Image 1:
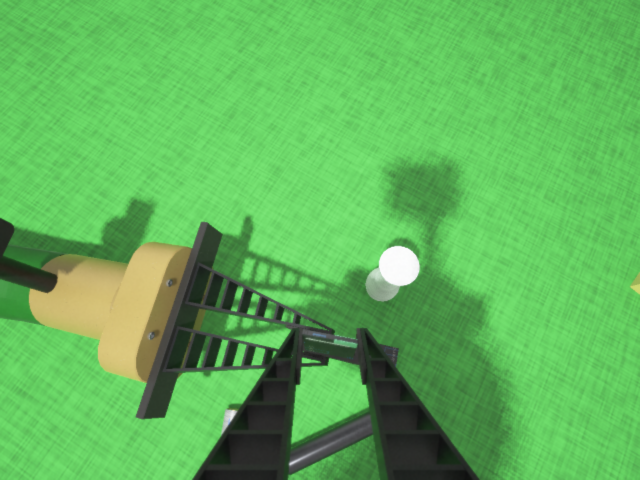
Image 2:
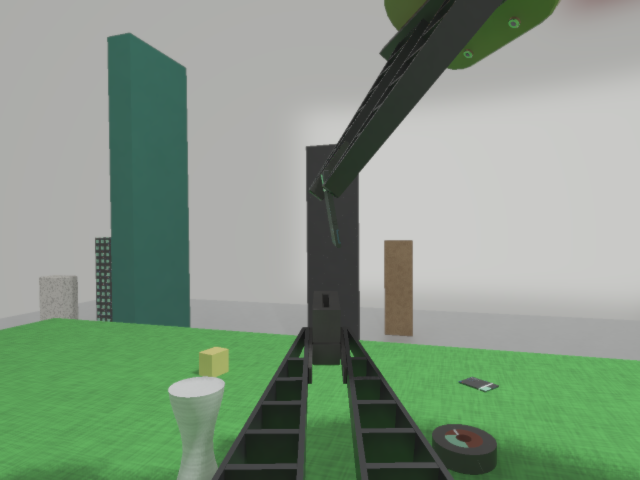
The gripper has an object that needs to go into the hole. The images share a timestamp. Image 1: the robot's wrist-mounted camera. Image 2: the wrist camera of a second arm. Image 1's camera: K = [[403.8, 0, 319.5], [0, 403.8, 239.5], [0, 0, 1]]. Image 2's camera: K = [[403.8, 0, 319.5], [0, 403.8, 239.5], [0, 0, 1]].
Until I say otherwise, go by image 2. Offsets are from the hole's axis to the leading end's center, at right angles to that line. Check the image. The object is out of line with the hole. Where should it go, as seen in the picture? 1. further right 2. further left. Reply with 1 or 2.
2
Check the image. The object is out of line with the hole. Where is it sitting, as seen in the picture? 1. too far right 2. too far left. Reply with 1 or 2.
1
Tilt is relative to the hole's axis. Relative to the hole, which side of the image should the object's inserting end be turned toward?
Left
